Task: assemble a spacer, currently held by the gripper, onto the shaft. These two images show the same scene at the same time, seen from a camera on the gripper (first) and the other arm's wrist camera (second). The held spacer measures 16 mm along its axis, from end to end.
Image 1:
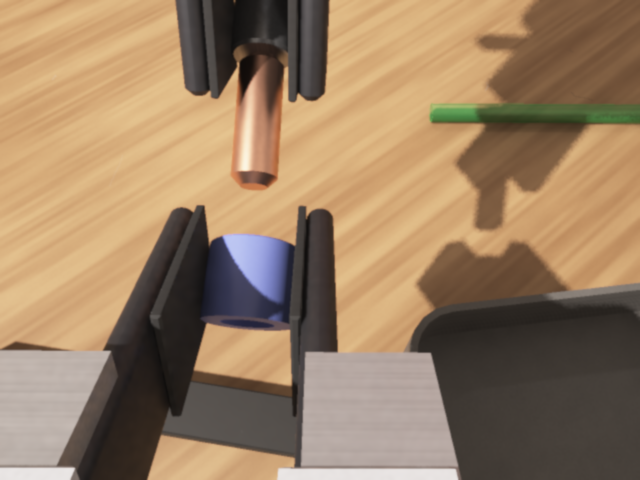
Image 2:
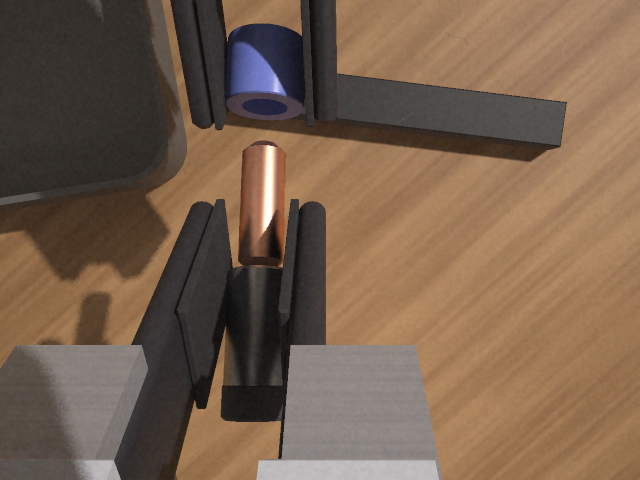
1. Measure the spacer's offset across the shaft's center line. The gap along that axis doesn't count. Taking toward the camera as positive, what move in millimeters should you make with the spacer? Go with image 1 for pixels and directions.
4.2 mm
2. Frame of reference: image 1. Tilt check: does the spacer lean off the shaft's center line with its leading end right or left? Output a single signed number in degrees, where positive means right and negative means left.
2.5
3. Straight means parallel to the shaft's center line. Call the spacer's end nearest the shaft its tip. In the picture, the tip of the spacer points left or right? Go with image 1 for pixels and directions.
right
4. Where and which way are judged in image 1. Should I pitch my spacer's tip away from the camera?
No.
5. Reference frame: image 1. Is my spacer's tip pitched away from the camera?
Yes.
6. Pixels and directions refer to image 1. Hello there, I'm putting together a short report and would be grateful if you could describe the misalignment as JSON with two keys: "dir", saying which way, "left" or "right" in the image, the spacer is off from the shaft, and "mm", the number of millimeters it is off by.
{"dir": "right", "mm": 1.3}
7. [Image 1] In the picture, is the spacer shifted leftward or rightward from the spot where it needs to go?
It's shifted rightward.
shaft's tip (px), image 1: (253, 187)
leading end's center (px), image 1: (255, 247)
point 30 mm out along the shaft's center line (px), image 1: (243, 340)
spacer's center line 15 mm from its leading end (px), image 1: (247, 321)
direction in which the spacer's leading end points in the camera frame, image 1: [0.07, -0.95, 0.30]
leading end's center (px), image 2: (264, 107)
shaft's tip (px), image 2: (264, 145)
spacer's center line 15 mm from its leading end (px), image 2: (267, 45)
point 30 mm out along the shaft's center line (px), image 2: (268, 26)
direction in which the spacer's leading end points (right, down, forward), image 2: [-0.03, 0.99, -0.11]
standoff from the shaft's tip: 11.6 mm
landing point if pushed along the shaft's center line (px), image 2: (263, 153)
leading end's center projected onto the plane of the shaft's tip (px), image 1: (259, 192)
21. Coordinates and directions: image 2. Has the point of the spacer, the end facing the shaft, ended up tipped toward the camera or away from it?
Away from it
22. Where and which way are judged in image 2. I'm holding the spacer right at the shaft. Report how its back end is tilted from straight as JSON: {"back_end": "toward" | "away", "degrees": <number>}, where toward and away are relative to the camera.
{"back_end": "toward", "degrees": 7.9}
